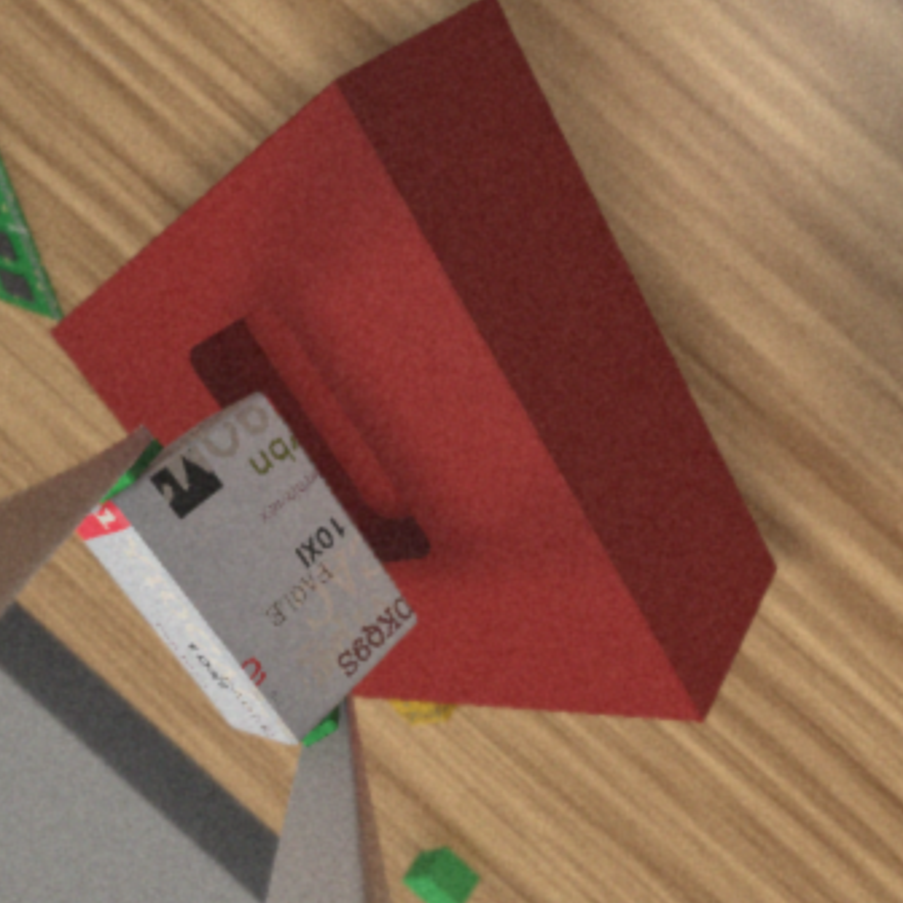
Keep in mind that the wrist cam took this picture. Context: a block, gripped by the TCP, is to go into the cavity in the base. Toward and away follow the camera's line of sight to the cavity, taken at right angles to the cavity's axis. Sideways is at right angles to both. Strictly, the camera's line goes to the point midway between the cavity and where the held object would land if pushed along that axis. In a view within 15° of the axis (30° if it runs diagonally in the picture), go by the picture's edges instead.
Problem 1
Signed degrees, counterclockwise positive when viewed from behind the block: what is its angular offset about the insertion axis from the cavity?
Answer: +3
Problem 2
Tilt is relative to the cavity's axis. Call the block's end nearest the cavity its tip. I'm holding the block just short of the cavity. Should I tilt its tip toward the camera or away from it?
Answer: Away from the camera.
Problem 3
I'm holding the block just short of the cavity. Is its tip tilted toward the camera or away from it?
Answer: Toward the camera.
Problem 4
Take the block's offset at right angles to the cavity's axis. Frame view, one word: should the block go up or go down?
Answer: up
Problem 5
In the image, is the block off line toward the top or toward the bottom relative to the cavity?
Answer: Toward the bottom
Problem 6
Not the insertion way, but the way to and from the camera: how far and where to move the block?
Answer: 4.1 mm farther from the camera
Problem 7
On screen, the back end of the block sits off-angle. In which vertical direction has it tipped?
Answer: Up
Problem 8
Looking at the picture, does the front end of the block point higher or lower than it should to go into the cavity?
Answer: lower
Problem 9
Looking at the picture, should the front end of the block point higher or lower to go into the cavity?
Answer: higher
